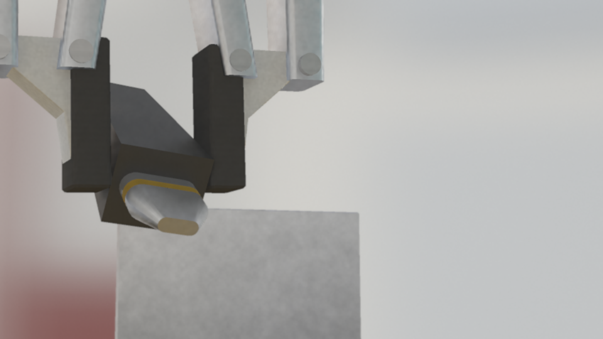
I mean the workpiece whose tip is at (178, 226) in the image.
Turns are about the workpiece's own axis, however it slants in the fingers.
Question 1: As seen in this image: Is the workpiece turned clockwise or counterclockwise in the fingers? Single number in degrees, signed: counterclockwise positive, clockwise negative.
-8

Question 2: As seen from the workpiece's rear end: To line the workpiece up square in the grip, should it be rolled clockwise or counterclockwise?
Clockwise

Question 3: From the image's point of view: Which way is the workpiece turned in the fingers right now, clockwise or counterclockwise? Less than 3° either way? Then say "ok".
Clockwise
